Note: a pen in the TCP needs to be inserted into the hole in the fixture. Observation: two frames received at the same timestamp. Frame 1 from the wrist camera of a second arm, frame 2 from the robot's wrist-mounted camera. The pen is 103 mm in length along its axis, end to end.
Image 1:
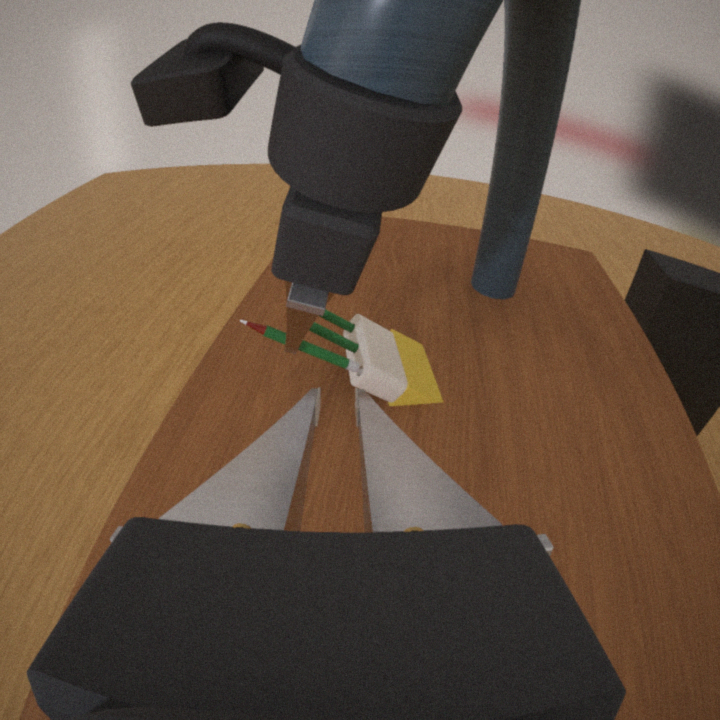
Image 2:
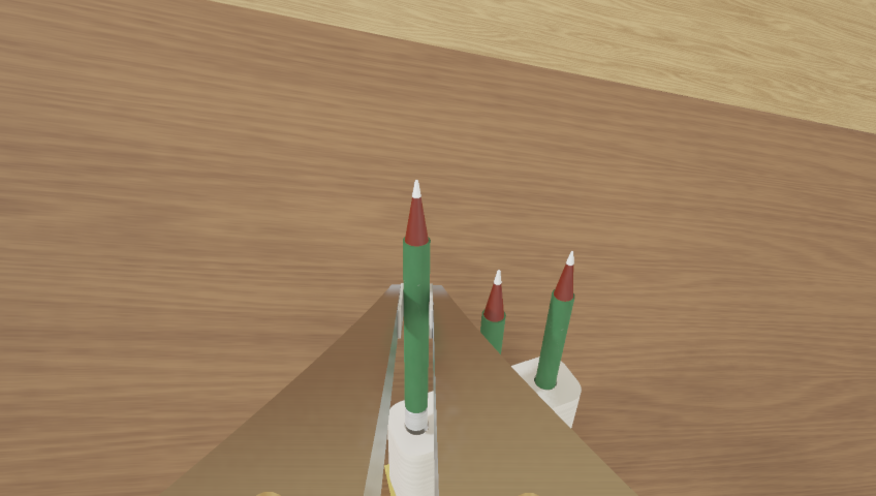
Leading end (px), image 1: x=357, y=368
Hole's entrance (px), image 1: x=359, y=371
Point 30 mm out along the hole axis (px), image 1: x=329, y=356
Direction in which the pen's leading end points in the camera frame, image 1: [0.85, 0.35, 0.39]
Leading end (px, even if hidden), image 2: x=416, y=423
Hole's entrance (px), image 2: x=416, y=424
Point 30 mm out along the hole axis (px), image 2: x=417, y=373
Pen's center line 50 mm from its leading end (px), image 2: x=416, y=321
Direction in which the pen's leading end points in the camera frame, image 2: [-0.02, 0.86, 0.52]
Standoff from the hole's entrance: 5 mm
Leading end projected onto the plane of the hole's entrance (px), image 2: x=416, y=430
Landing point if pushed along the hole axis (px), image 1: x=361, y=370

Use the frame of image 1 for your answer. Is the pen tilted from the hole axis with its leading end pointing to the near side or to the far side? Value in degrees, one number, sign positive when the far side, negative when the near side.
-4.3

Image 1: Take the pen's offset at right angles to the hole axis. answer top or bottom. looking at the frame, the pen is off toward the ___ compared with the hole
top

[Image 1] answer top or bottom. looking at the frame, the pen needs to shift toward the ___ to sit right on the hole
bottom

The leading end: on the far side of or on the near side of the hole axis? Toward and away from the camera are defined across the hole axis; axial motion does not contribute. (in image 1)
Near side

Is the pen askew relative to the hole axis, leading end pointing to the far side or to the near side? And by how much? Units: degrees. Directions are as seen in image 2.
Near side, 5.4°

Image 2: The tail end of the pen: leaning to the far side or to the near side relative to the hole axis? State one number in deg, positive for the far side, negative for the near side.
5.4
